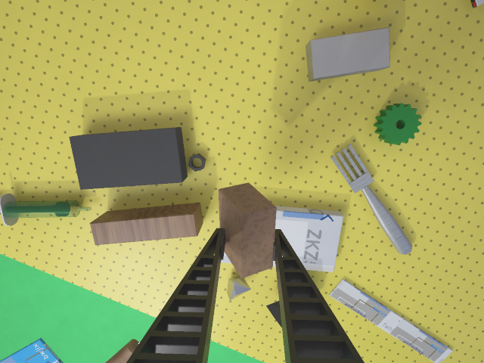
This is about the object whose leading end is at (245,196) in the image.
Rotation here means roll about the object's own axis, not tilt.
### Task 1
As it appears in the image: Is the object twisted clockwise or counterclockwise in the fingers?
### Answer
Counterclockwise
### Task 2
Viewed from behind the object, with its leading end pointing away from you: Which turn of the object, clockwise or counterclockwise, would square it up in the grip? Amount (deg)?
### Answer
Counterclockwise, 27.4°
